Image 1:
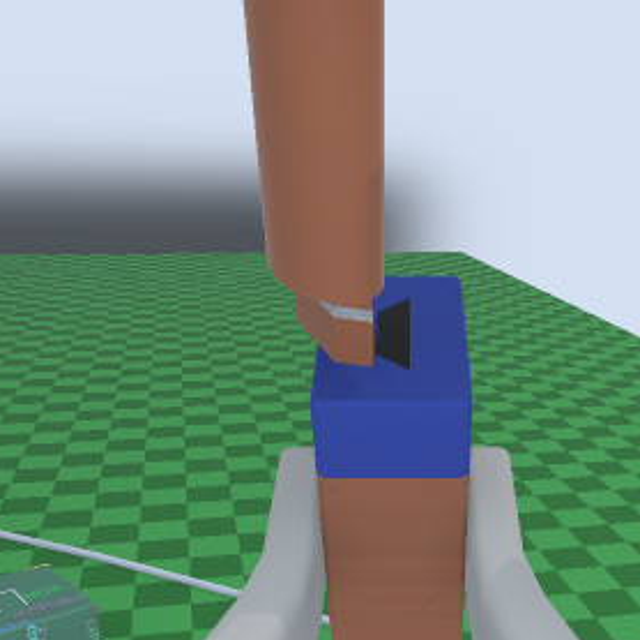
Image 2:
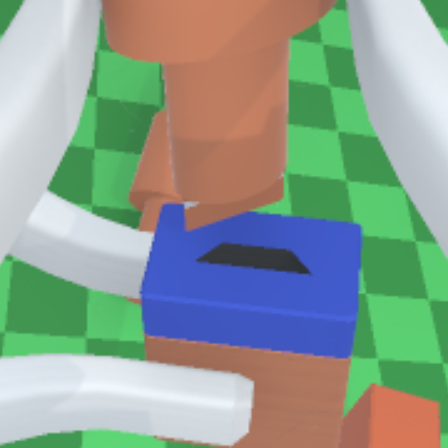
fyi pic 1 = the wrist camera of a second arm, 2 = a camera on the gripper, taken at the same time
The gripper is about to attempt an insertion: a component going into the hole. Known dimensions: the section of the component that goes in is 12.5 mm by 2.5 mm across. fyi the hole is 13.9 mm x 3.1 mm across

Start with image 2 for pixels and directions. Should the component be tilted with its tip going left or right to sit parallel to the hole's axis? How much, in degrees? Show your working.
Tip at (231, 208)
30 mm back along its center line: (225, 21)
If it were straight, that would be at (233, 17)
The difference has a component of 7.3 px left
At about 9.82 px/mm, that's 7.3 / 9.82 = 0.7 mm
Its tail end leans asin(0.7 / 30) = 1° that way, so its tip points right
Answer: left, 1 deg
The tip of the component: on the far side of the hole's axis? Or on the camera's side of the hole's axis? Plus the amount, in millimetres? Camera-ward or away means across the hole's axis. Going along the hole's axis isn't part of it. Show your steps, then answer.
Image 2: tip at (231, 208), hole at (255, 257)
Image 1: tip at (328, 338), hole at (392, 332)
Let g be the gap along the axis, d the offset away from image 2's camera, and s the offset to the right in image 2
s ≈ -2.9 mm
In image 2 it looks 5.7 mm out along the axis: 0.6 g + 0.8 d + 0.02 s = 5.7
In image 1 it looks -0.5 mm out along the axis: 0.88 g - 0.05 d + 0.47 s = -0.5
Solving: g = 1.3 mm, d = 6.2 mm
Answer: far side, 6.2 mm
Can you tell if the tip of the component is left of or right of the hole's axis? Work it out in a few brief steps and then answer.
Tip at (231, 208), hole at (255, 257)
Gap along the axis ≈ 1.3 mm
Pushed straight in, it lands at (231, 215)
Its miss has a component of 24.2 px left
Scale that way ≈ 8.38 px/mm
Offset = 24.2 / 8.38 = 2.9 mm
Answer: left
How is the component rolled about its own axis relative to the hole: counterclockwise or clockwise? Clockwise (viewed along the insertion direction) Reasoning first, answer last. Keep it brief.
Across its tip, its midline runs from (187, 222) to (274, 194)
Matched to the hole, that would run from (186, 203) to (277, 212)
So it's rolled about 29° counterclockwise
Answer: counterclockwise
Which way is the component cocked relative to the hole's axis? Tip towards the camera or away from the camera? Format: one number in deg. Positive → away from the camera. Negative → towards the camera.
1
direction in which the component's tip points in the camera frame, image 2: [-0.01, 0.76, 0.65]
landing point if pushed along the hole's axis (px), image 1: (329, 351)
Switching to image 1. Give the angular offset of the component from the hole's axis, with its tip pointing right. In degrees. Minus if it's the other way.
-1
